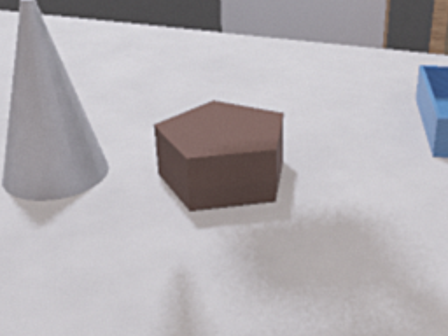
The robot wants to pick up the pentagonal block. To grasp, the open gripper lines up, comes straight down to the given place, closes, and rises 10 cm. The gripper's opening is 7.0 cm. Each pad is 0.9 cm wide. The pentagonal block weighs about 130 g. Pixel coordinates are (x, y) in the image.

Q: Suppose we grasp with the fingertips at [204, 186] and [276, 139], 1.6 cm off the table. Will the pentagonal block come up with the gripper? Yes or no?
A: No
